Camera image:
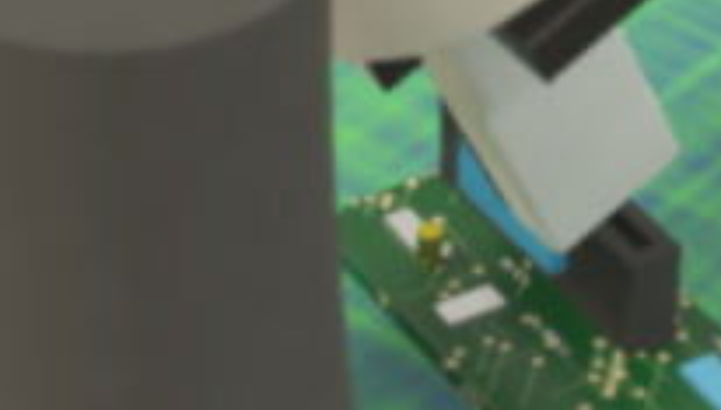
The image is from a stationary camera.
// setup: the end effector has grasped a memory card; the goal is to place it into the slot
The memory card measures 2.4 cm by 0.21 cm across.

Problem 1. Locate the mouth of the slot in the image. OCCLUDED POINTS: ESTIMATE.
(589, 193)
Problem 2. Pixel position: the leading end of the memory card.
(500, 226)
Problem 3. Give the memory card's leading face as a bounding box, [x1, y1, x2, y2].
[439, 172, 564, 283]
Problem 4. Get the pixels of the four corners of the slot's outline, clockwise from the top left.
(525, 145), (543, 138), (655, 243), (636, 250)
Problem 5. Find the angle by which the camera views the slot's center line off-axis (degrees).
53
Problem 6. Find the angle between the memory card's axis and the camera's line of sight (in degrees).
52
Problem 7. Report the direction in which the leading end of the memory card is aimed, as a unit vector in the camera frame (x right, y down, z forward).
[-0.04, 0.79, 0.61]
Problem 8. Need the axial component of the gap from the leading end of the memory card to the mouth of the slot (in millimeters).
0.1
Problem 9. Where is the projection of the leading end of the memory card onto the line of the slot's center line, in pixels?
(589, 192)
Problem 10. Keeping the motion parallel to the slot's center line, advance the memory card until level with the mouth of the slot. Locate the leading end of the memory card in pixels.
(500, 227)
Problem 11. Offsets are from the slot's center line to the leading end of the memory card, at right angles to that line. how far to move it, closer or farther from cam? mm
farther, 7.3 mm
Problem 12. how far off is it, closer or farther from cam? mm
closer, 7.3 mm
